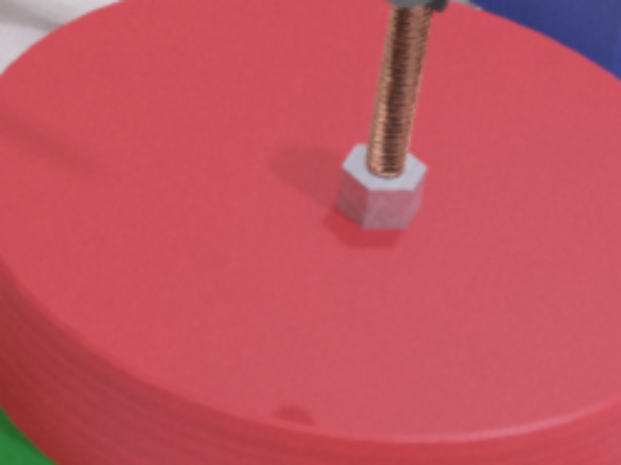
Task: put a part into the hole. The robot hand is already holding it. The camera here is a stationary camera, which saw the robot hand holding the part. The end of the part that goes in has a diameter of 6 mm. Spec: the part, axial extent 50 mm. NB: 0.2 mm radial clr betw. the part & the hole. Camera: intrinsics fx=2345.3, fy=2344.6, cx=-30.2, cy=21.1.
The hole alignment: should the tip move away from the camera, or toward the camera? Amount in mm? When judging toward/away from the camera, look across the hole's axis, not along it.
Away, 30.1 mm
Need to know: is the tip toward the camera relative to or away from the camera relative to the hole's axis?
Toward
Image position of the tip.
(384, 165)
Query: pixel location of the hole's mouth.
(384, 166)
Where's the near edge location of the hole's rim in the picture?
(382, 178)
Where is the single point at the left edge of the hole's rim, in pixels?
(364, 163)
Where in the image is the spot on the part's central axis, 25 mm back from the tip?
(409, 20)
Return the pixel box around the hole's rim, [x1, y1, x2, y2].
[364, 154, 405, 179]
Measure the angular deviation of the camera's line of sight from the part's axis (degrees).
54.3°
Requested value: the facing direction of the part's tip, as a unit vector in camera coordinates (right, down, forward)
[-0.04, 0.83, 0.55]
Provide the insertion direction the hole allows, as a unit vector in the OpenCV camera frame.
[-0.04, 0.84, 0.55]
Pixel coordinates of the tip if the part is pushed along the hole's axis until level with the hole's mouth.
(364, 282)
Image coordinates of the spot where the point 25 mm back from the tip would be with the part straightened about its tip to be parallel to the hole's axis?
(409, 20)
